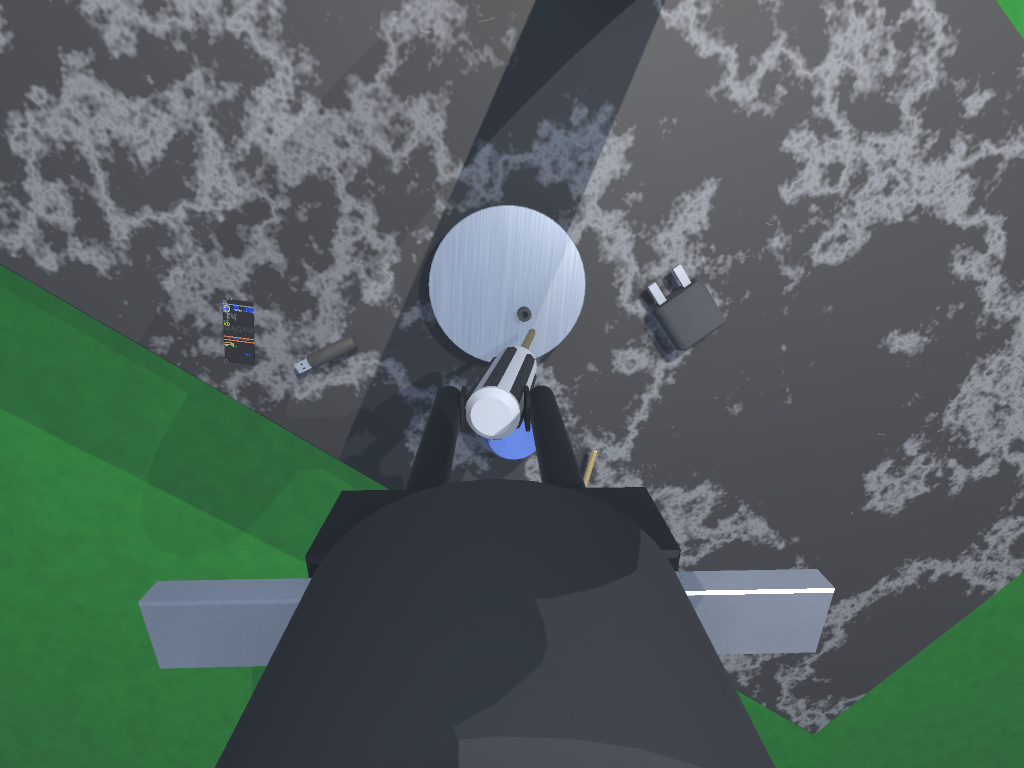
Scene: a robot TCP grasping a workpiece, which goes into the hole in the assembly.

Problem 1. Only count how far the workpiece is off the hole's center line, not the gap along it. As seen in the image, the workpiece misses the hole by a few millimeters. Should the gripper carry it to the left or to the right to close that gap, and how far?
To the left, 4.1 mm
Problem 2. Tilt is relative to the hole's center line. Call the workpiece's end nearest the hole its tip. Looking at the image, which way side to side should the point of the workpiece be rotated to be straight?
Left
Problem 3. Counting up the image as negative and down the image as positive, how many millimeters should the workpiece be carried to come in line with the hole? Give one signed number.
-8.6 mm
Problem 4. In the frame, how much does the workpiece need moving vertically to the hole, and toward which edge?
8.6 mm, toward the top edge
